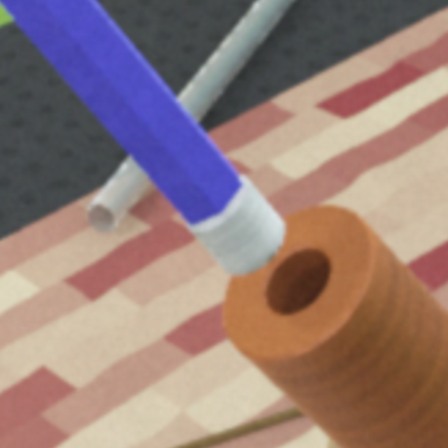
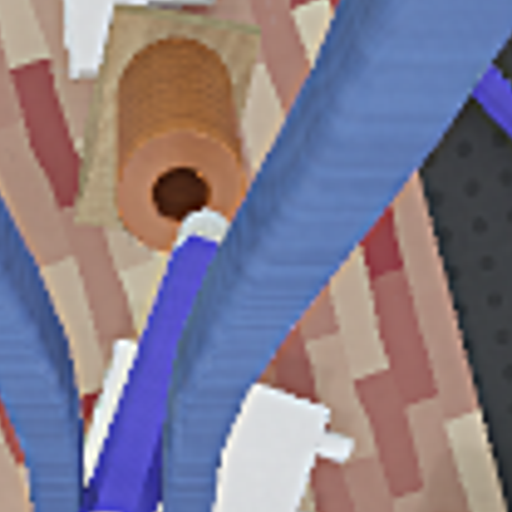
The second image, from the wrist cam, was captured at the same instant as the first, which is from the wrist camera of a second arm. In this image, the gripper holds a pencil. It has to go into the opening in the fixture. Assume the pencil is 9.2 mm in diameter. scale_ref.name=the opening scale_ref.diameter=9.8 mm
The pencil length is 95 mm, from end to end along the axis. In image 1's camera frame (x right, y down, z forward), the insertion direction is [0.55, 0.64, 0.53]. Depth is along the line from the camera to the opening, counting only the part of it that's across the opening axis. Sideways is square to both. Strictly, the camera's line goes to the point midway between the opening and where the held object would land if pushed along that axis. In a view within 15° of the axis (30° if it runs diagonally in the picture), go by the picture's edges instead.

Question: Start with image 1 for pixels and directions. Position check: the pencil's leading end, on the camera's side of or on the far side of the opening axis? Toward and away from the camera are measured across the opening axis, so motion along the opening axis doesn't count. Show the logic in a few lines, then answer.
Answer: Image 1: leading end at (258,251), opening at (295,279)
Image 2: leading end at (207,234), opening at (180,196)
Let g be the gap along the axis, d the offset away from image 1's camera, and s the offset to the right in image 1
s ≈ -0.9 mm
In image 1 it looks 5.5 mm out along the axis: 0.75 g + 0.66 d = 5.5
In image 2 it looks 4.0 mm across the axis (right is positive): -0.99 d + 0.12 s = 4.0
Solving: g = 11.0 mm, d = -4.1 mm
So: camera's side
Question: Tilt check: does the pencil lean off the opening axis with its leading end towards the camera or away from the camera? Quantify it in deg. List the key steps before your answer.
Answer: If it were straight, the pencil would be seen about 50° from end-on
It's seen about 61° from end-on
Its rear end leans 61 - 50 = 11° away from the camera, so its leading end points towards the camera
So: 11° towards
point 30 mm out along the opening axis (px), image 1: (160,140)
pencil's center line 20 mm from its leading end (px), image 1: (161,136)
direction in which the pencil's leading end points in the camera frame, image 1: [0.58, 0.74, 0.35]
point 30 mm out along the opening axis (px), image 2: (186,290)
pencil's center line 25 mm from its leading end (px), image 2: (184,305)
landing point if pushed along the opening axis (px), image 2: (204,201)
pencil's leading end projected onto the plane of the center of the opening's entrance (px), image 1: (306,300)
